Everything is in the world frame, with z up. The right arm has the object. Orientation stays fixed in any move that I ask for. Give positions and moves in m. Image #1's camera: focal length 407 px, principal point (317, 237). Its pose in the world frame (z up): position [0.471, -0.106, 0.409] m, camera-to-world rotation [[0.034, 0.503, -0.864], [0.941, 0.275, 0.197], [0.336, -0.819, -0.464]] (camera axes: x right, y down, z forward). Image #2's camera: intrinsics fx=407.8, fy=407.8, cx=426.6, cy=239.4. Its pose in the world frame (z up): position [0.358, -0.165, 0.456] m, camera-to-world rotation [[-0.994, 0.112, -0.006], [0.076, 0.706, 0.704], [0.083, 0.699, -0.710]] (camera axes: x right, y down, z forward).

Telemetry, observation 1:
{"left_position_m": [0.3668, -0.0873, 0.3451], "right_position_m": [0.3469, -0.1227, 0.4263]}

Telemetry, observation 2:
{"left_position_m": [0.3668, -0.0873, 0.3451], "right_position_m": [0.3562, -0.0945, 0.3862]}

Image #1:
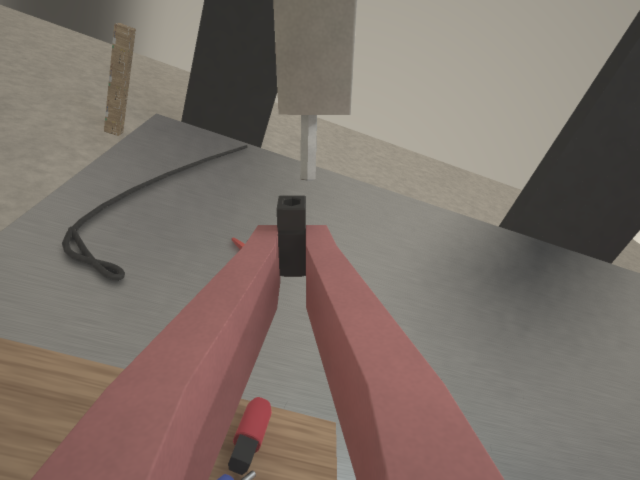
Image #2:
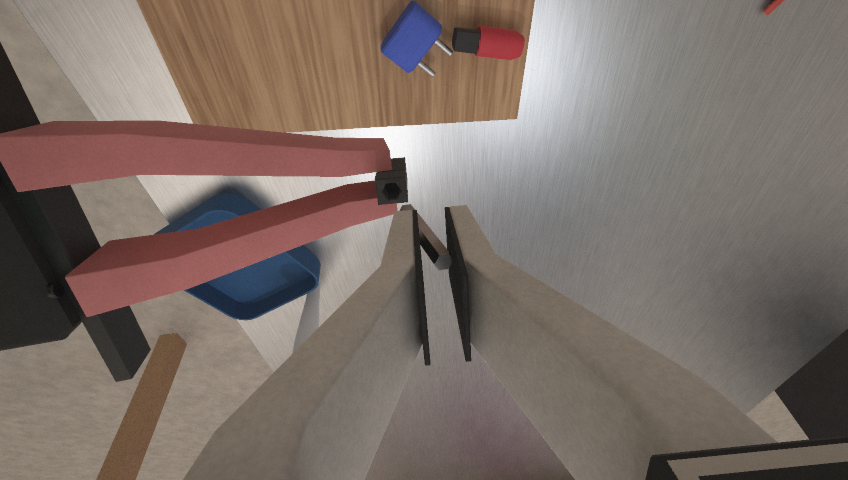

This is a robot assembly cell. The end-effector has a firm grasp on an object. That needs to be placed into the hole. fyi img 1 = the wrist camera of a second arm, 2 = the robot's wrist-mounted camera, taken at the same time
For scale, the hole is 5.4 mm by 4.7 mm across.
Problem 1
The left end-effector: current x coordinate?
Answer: 0.3668
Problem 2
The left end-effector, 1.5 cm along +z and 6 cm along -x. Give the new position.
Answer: [0.3068, -0.0873, 0.3601]
